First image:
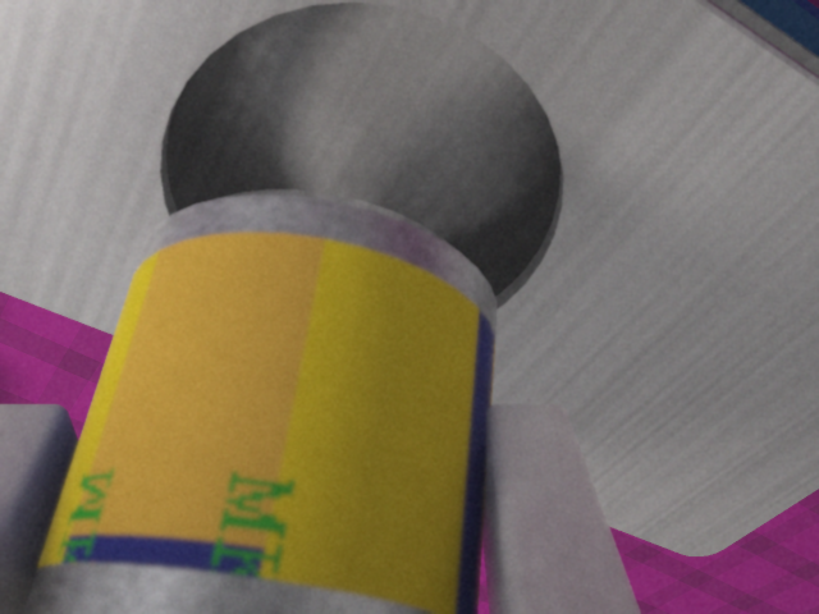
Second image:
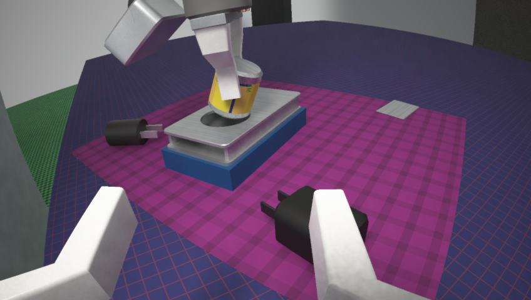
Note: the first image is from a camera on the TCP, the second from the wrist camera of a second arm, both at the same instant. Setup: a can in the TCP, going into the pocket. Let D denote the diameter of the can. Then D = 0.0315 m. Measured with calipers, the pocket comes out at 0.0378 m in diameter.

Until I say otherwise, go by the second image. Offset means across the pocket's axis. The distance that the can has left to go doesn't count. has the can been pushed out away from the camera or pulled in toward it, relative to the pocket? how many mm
pulled in toward the camera, 3.7 mm

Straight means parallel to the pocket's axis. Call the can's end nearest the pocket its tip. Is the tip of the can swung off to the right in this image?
No.

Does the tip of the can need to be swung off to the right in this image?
Yes.

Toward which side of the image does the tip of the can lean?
Left

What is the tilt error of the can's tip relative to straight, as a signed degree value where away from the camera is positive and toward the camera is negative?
+10°

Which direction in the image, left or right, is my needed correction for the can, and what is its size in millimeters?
Left, 3.1 mm
